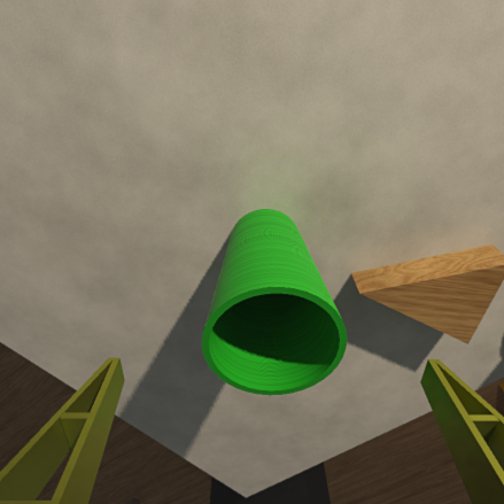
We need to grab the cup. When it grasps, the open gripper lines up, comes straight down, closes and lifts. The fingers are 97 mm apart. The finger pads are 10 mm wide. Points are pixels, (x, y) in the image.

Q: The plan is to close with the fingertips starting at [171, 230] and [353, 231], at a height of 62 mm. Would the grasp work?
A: No
